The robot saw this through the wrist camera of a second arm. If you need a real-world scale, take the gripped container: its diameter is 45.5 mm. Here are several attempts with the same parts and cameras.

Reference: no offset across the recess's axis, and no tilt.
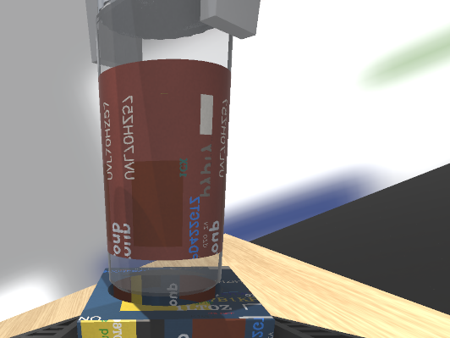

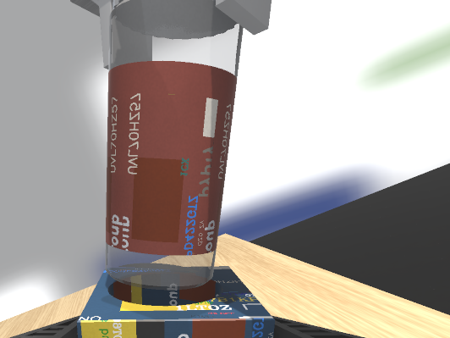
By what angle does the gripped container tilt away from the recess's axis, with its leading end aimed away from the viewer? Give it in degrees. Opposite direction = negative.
+1
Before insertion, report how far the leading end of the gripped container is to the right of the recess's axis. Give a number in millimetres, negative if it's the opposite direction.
-2.6
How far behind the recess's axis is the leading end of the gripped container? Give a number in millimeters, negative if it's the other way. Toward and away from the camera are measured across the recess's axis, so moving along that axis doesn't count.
+5.9
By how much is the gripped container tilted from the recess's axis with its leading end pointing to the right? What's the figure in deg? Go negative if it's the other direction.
-4
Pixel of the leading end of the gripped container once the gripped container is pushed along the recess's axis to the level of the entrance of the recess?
(158, 283)

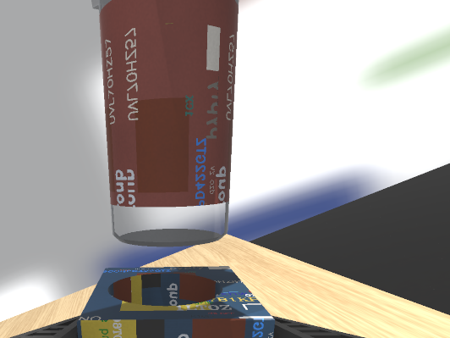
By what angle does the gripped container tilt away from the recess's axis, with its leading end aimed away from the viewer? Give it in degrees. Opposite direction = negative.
+1
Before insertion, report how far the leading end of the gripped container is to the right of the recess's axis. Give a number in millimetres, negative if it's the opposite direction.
+1.9
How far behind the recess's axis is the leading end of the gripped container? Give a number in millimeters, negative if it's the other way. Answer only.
+2.1
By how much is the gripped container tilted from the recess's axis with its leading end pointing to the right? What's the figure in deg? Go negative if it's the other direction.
0
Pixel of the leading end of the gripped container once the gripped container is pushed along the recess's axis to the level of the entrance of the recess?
(169, 285)

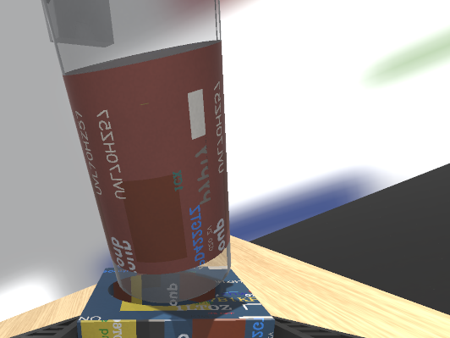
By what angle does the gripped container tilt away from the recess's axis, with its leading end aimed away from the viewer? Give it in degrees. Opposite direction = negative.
+18
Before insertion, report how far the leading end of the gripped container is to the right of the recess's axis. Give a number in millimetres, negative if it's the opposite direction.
+3.5
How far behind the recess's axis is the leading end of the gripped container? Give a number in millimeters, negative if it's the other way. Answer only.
-1.9
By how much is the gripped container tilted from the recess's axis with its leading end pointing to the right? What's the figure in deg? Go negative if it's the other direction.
+8
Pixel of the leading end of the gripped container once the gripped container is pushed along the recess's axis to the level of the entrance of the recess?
(173, 288)

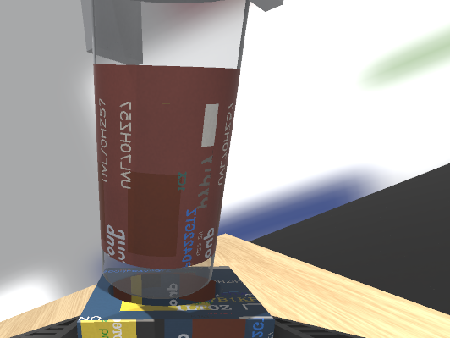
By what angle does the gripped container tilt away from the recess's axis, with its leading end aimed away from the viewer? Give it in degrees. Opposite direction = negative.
+13
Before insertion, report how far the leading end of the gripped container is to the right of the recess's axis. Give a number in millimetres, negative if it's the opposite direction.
-3.2
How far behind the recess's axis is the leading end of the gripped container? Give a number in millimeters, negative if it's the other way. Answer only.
+3.6
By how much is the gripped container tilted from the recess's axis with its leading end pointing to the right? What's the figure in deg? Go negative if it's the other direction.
-3
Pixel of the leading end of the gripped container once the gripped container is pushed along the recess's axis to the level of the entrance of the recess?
(157, 284)
